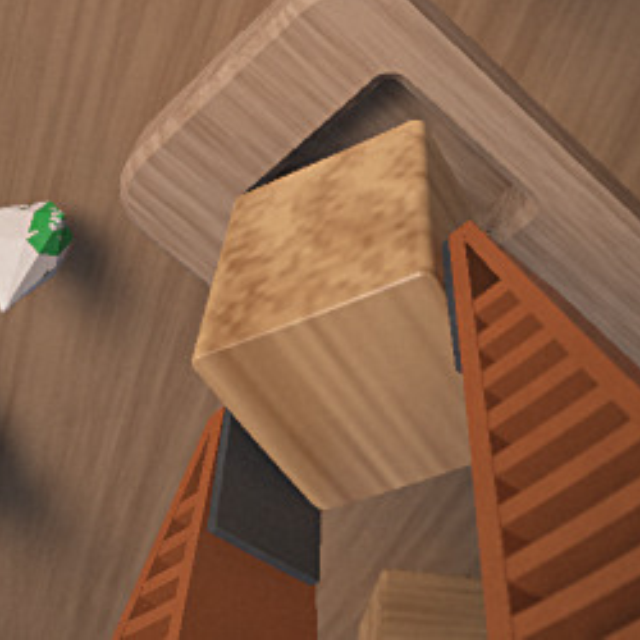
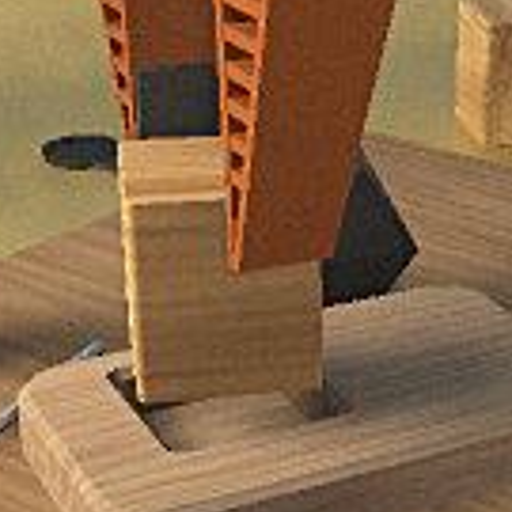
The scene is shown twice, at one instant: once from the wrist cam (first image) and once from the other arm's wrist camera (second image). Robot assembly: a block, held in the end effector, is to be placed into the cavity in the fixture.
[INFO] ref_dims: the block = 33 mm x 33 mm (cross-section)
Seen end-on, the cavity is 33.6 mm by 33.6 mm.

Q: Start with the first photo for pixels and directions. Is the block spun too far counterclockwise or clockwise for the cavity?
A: Clockwise
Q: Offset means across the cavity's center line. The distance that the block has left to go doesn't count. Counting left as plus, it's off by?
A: 2 mm
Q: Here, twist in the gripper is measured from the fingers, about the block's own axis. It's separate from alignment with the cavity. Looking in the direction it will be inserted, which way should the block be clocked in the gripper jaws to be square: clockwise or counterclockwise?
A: Counterclockwise
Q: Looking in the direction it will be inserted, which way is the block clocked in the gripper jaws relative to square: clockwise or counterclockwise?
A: Clockwise
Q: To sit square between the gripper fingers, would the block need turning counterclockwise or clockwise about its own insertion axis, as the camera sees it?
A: Counterclockwise
